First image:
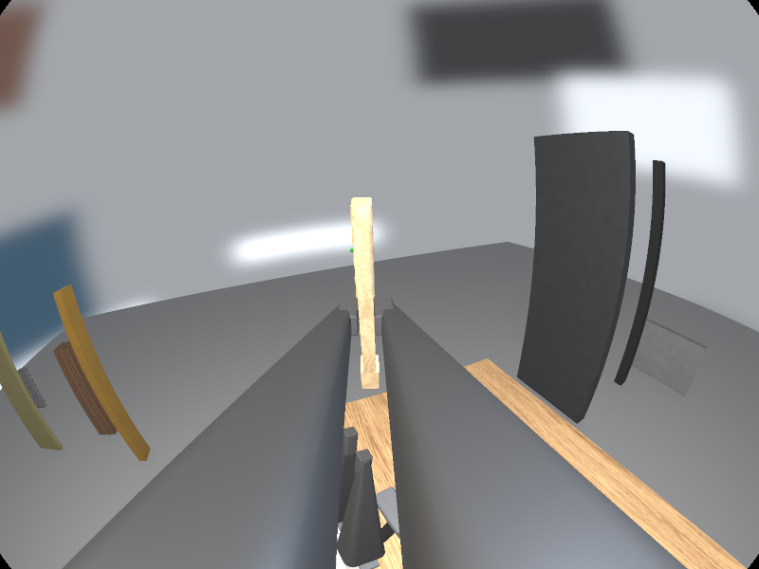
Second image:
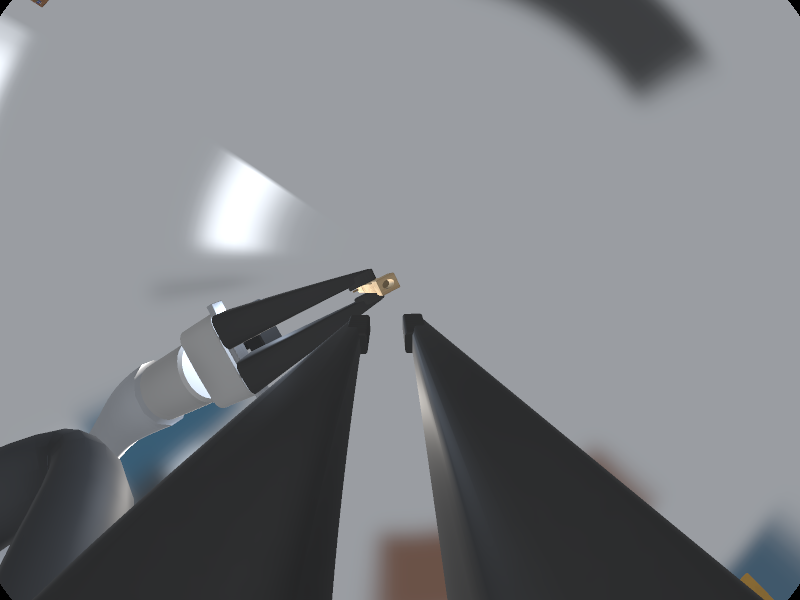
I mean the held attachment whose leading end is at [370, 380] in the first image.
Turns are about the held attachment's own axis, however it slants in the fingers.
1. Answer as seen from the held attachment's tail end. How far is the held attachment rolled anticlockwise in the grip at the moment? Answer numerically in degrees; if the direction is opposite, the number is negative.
0.0
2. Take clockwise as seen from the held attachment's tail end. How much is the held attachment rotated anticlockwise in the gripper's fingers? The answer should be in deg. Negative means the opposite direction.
0.0
